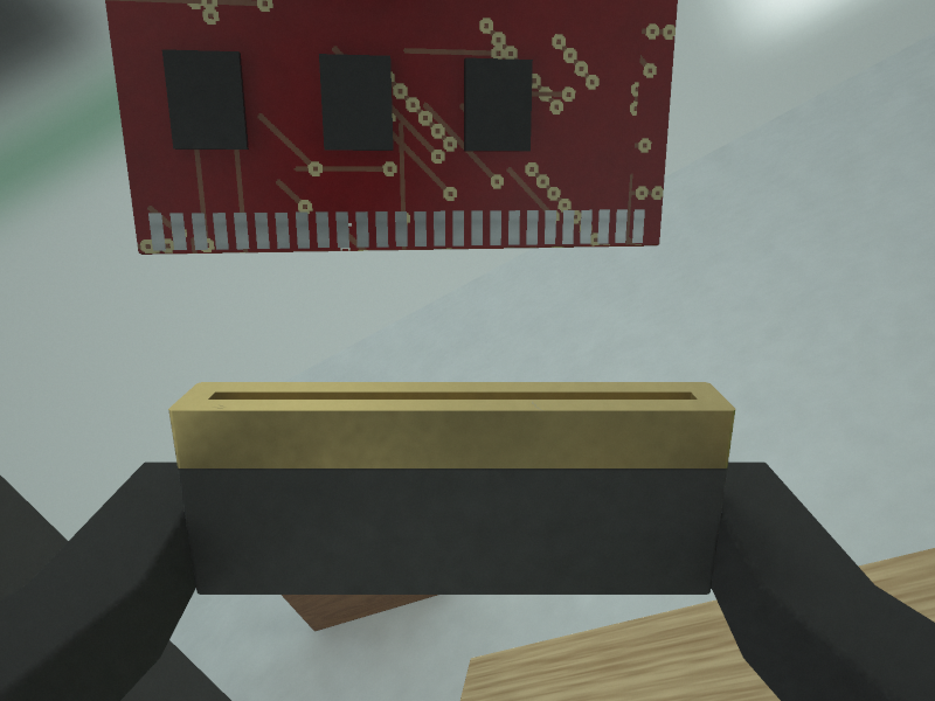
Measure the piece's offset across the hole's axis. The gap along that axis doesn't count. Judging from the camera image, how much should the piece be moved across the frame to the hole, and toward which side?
4 mm toward the right

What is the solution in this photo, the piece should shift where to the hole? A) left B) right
B

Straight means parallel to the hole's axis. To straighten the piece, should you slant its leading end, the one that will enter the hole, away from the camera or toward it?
away
